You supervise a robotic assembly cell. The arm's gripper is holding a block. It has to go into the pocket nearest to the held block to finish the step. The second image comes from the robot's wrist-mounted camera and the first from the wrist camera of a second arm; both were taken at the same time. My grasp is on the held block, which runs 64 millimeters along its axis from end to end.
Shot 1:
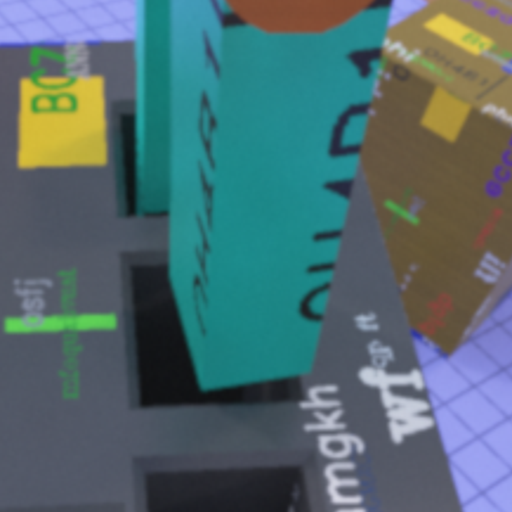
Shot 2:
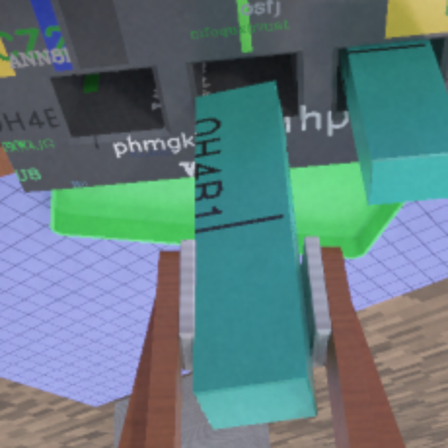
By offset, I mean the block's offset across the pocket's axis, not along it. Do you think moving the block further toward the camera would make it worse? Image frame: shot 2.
No
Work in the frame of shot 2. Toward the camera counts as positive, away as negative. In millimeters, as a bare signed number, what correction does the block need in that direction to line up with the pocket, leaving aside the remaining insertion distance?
2.9
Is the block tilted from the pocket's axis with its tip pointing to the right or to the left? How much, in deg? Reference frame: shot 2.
0°
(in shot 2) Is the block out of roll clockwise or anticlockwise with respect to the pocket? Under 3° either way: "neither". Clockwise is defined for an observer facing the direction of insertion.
Anticlockwise
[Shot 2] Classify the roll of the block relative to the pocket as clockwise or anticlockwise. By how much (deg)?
Anticlockwise, 7°
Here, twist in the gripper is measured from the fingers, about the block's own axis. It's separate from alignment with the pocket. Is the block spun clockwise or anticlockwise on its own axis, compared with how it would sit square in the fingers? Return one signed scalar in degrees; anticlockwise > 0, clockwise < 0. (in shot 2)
+12
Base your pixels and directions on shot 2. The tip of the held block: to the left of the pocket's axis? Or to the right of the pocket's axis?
Left
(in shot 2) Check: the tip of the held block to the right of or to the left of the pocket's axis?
Left
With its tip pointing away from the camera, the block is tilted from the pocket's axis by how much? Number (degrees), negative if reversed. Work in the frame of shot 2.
+1
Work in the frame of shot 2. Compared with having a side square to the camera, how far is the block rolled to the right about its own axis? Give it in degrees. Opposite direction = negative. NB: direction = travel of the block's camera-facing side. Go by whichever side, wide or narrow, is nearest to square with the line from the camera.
-10
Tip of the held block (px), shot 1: (237, 324)
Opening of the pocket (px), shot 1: (206, 322)
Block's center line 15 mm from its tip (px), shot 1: (249, 200)
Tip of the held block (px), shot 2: (241, 110)
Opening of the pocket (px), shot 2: (247, 94)
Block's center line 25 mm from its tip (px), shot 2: (246, 202)
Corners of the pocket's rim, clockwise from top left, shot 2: (191, 66), (297, 56), (298, 119), (202, 128)
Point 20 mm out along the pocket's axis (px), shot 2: (252, 166)
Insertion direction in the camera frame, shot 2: [-0.03, -0.79, 0.61]
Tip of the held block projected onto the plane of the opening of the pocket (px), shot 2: (240, 106)
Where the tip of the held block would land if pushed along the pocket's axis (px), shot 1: (236, 332)
